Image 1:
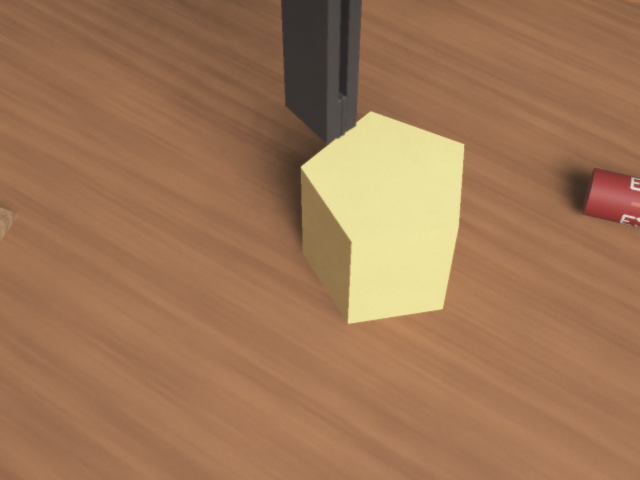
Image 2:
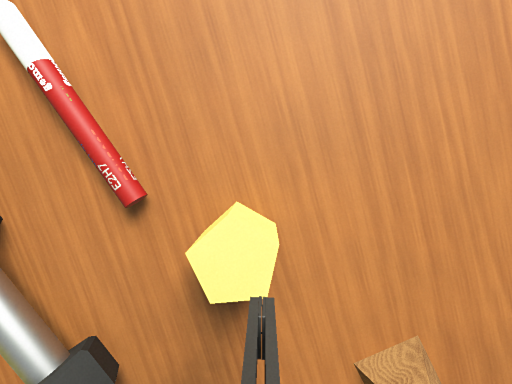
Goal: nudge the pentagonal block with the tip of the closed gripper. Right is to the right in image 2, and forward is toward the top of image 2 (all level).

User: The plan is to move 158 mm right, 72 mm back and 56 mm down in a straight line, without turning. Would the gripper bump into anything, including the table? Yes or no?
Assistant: No
